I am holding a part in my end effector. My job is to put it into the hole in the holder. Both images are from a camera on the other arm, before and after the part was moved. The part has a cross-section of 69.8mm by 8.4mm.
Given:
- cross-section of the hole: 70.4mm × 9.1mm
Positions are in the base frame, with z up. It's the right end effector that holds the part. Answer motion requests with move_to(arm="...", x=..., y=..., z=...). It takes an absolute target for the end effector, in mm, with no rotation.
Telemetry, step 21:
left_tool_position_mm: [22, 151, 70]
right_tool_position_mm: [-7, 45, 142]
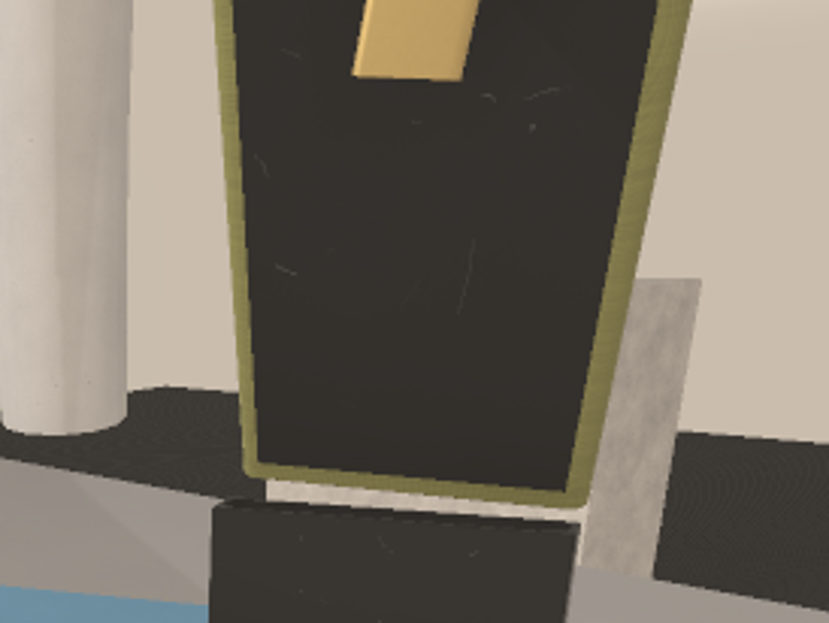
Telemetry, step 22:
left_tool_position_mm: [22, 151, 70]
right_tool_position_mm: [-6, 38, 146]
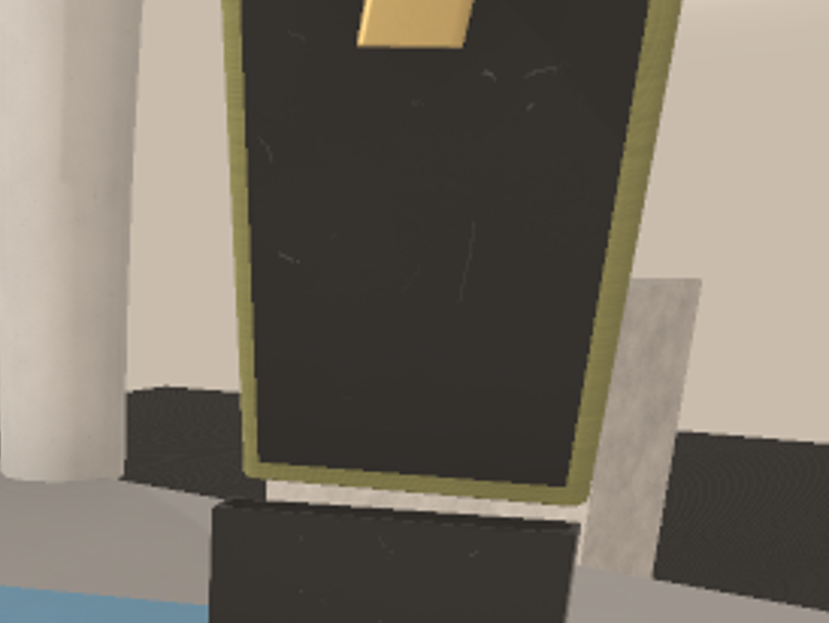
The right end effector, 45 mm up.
move_to(arm="right", x=-6, y=38, z=191)
